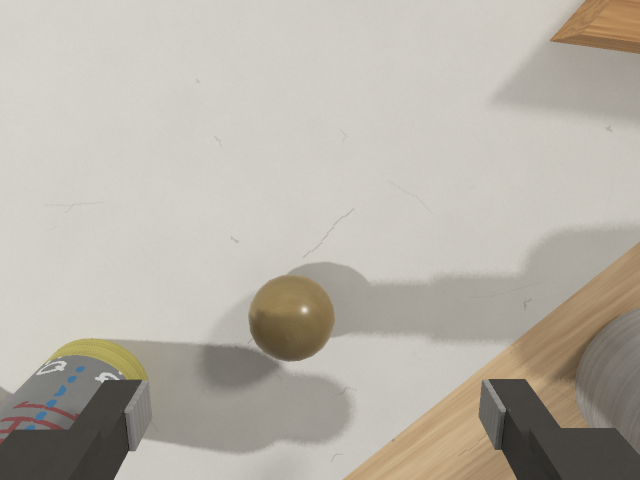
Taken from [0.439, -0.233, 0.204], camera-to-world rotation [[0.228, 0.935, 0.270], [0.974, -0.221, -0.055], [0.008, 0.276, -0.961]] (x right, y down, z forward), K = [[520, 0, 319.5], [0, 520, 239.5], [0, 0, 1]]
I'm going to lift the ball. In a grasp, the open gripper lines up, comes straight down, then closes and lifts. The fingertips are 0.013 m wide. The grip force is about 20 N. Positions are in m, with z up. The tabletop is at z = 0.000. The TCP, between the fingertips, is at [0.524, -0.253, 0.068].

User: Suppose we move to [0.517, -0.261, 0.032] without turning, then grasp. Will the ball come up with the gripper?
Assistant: No

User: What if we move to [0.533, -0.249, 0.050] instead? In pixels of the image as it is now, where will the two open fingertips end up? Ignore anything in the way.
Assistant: [186, 385] and [478, 385]

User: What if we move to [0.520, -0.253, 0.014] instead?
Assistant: [189, 310] and [436, 310]

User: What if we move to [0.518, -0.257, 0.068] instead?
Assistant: [131, 383] and [463, 382]

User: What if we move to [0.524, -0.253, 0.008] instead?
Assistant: [195, 314] and [435, 314]

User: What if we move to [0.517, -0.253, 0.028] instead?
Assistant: [178, 319] and [443, 319]

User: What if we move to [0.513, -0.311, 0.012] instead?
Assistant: [46, 323] and [290, 323]

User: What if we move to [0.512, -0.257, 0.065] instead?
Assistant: [129, 361] and [458, 360]
